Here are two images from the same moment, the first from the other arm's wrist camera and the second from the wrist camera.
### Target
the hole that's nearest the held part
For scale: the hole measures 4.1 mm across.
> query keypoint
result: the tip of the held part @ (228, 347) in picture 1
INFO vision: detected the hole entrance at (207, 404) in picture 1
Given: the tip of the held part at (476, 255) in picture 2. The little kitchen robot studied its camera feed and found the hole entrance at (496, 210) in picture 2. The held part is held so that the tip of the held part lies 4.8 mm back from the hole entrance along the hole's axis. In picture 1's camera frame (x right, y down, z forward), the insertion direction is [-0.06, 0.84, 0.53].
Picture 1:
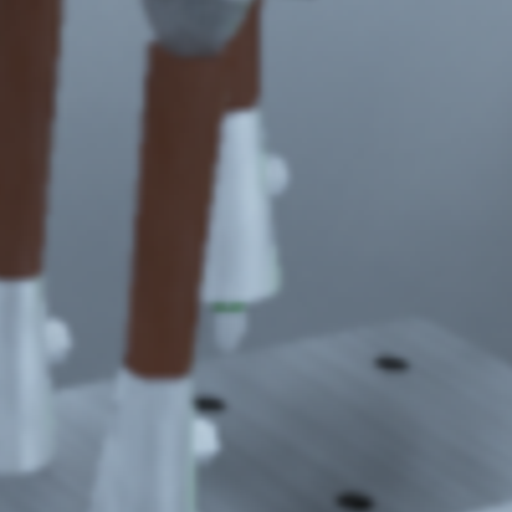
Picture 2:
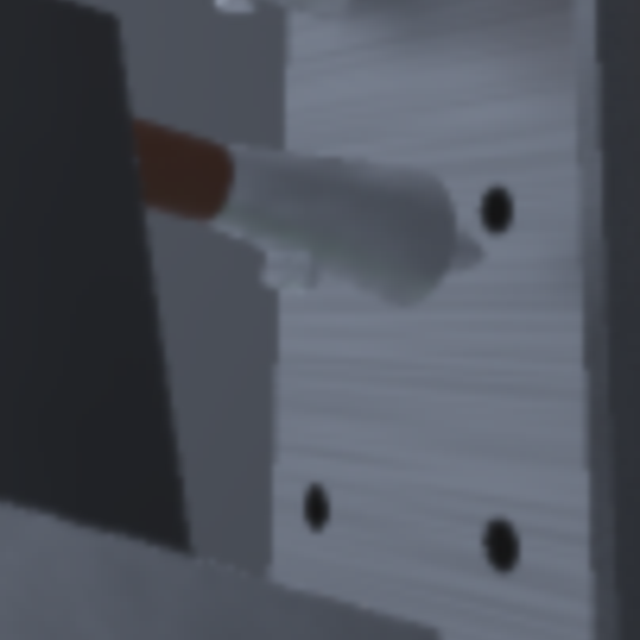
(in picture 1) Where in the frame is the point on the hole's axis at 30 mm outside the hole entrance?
(237, 142)

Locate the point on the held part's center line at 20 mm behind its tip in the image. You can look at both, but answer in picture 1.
(229, 174)

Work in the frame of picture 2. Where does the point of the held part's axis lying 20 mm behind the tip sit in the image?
(286, 203)

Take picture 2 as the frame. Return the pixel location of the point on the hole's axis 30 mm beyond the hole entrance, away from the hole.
(201, 161)

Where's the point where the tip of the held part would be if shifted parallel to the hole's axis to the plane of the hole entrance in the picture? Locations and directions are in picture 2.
(522, 262)

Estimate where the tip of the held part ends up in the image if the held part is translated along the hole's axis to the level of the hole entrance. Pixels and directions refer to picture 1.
(223, 386)

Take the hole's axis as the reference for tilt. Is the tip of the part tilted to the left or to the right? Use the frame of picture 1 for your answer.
The tip is tilted to the right.

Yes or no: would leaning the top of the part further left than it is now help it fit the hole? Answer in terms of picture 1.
no

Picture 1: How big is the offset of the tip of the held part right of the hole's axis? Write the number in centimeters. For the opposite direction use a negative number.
0.15

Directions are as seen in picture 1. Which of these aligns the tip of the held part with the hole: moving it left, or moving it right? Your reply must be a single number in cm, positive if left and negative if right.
0.15

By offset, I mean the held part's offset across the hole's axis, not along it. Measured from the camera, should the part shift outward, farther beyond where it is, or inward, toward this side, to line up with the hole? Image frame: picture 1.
Inward

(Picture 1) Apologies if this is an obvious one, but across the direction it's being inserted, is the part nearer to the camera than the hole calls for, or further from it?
further

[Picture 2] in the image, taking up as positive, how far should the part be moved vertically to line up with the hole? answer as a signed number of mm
+4.0 mm
